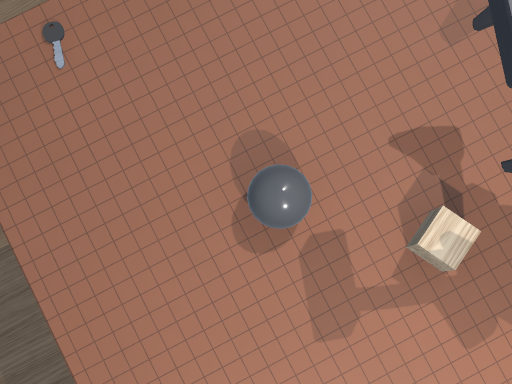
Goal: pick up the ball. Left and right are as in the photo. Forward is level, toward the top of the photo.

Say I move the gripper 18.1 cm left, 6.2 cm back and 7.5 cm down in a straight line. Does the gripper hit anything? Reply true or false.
false
